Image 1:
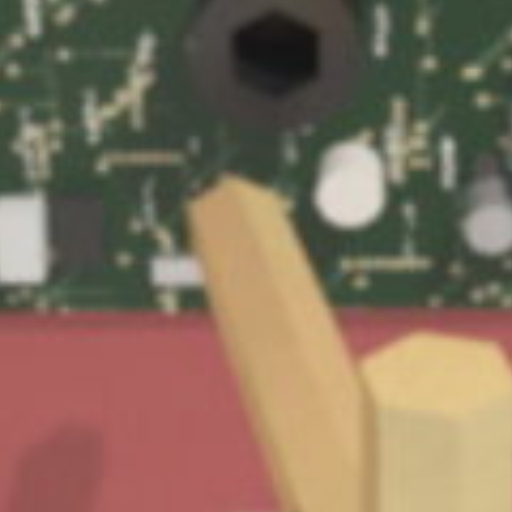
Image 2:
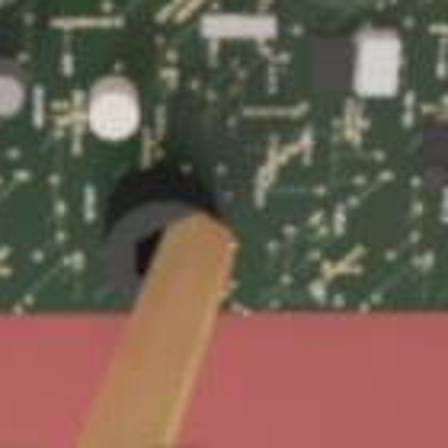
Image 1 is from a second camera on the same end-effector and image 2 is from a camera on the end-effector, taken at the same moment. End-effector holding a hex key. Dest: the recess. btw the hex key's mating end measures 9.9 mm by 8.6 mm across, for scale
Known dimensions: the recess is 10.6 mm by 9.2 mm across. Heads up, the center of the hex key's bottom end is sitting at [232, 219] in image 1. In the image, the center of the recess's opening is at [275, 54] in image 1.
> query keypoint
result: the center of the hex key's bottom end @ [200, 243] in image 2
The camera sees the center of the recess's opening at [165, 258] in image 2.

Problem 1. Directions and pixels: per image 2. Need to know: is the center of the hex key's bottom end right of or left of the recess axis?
right

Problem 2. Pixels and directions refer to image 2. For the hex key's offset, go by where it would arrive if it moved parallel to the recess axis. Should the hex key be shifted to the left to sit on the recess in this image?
Yes

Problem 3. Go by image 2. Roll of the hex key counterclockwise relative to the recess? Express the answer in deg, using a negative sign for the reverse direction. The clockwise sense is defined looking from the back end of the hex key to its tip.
0

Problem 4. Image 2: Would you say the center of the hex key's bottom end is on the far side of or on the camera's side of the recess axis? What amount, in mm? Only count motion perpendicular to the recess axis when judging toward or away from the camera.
10 mm to the camera's side

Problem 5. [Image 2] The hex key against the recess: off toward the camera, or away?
toward the camera

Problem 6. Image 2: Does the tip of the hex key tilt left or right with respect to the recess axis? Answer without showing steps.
right

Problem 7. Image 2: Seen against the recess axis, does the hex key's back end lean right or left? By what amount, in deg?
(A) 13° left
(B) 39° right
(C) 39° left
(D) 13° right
A

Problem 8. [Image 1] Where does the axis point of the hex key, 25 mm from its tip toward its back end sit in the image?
[281, 341]

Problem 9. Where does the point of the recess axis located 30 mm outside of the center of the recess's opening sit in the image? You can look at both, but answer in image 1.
[260, 180]

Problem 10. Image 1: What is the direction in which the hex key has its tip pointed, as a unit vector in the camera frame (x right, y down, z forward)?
[-0.28, -0.51, 0.81]

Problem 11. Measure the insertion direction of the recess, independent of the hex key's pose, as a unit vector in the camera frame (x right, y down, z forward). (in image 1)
[-0.05, -0.54, 0.84]

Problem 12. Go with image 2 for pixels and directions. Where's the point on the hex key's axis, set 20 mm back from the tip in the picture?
[172, 319]

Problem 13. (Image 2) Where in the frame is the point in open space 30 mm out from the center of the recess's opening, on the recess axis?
[175, 368]

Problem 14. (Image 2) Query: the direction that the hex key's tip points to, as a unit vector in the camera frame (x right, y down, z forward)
[0.18, -0.53, 0.83]

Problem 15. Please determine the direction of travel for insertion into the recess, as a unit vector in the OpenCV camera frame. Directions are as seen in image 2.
[-0.05, -0.54, 0.84]

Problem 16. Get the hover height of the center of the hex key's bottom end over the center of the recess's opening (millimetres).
16

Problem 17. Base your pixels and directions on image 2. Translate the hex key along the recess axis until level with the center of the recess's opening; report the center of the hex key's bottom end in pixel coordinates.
[193, 190]

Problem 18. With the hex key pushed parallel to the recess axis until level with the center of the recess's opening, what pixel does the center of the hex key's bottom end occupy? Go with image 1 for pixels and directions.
[242, 149]

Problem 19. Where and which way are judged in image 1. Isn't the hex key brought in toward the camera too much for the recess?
No

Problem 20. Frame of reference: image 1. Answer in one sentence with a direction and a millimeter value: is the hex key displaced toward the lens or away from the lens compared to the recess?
It is displaced 11 mm away from the lens.
